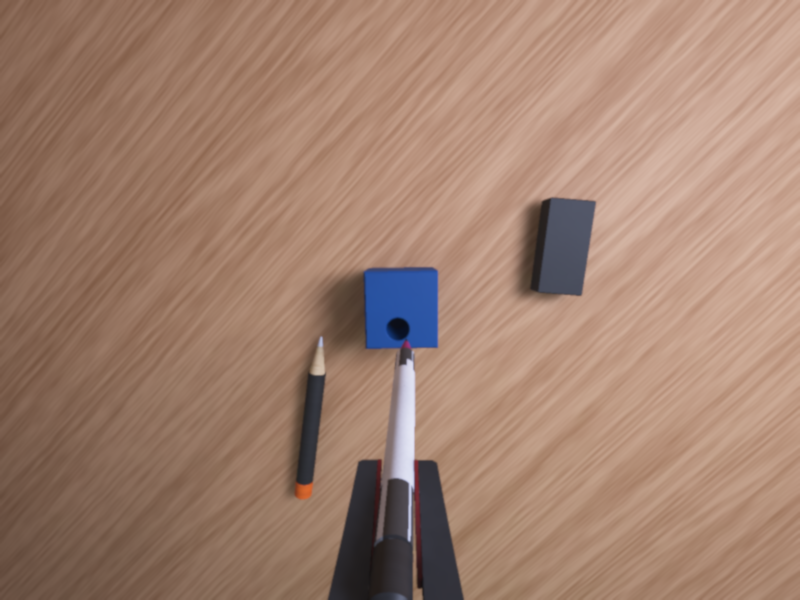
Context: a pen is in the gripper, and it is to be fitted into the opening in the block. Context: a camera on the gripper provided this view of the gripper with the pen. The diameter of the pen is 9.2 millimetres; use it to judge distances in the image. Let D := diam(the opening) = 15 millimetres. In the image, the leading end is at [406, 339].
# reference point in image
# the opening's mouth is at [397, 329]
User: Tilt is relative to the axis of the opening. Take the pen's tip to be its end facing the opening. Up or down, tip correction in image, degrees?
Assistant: Down 9°
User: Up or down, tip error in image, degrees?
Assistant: Up 9°
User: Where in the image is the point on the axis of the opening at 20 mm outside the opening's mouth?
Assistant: [397, 336]
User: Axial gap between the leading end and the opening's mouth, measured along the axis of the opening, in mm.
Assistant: Hard to tell from nearly end-on: roughly 22 to 47 mm. A look from the side would settle it.
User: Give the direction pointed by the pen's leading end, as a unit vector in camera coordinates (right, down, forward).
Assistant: [0.04, -0.29, 0.95]
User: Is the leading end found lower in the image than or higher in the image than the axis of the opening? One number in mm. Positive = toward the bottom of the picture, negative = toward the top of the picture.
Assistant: -3
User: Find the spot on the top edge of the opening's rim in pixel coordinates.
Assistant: [397, 317]
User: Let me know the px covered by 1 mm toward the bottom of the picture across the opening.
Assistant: 1.5
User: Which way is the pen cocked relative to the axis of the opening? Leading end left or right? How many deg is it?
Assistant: 2 degrees right
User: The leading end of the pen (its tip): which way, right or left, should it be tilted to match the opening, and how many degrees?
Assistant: Left, 2°
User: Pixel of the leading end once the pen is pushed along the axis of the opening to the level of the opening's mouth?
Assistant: [405, 325]
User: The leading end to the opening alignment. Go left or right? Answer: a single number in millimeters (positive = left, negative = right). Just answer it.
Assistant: 5
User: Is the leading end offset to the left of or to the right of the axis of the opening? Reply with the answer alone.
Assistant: Right
